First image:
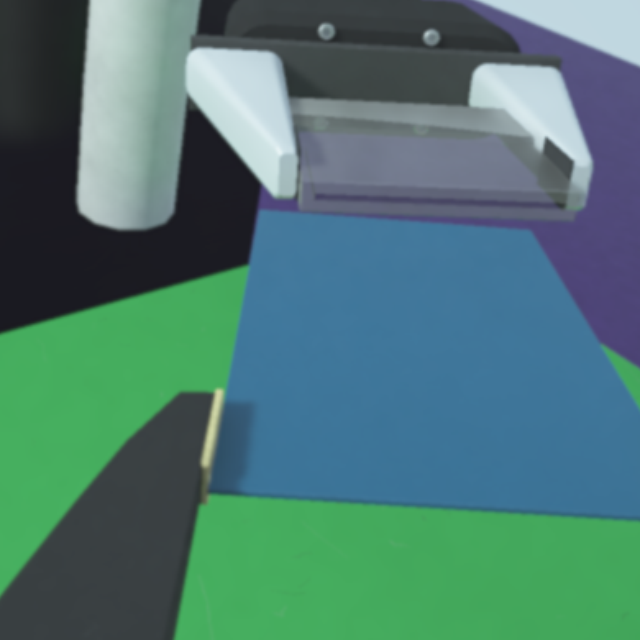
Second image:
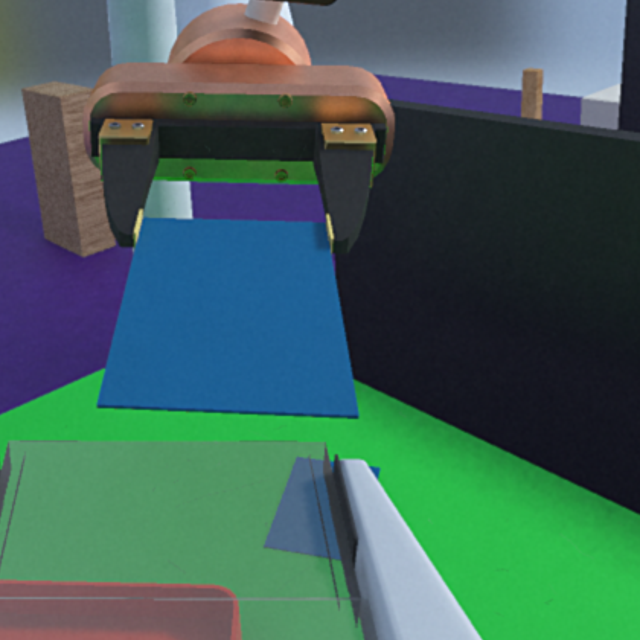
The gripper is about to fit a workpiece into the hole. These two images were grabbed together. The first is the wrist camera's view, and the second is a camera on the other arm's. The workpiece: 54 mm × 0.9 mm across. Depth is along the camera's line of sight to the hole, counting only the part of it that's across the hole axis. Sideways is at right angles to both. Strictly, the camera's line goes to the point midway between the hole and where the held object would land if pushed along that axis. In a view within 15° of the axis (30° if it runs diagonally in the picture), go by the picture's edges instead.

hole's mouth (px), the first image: (442, 201)
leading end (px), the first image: (395, 221)
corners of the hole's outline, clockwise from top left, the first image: (319, 193), (562, 203), (561, 209), (318, 200)
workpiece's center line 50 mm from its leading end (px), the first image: (423, 344)
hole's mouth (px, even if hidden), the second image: (167, 454)
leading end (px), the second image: (226, 412)
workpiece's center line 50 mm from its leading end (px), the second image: (231, 284)
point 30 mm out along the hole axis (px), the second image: (168, 360)
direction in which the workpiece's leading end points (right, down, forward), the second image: [-0.07, 0.43, -0.90]
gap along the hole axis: 12.5 mm
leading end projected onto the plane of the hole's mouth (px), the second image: (229, 454)
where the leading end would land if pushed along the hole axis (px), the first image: (386, 200)
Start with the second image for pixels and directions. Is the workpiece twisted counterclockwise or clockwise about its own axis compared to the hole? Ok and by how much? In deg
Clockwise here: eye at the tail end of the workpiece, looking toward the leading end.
clockwise, 1°
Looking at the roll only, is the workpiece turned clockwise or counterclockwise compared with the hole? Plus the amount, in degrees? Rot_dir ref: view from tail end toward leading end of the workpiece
clockwise, 1°
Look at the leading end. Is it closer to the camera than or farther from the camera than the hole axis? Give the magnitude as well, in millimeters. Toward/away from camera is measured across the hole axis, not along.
farther, 0.6 mm
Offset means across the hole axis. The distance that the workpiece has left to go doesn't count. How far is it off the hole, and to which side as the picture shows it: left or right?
12.0 mm to the right
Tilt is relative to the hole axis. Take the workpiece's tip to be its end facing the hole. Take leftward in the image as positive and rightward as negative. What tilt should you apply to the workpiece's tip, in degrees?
-4°
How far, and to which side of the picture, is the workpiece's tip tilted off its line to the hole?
4° to the left
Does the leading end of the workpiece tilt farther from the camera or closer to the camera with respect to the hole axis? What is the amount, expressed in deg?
0°
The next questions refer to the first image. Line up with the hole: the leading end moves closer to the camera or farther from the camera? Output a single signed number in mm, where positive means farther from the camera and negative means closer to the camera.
+6.1
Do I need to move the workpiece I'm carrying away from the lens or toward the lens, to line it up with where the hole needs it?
I need to move it away from the lens.
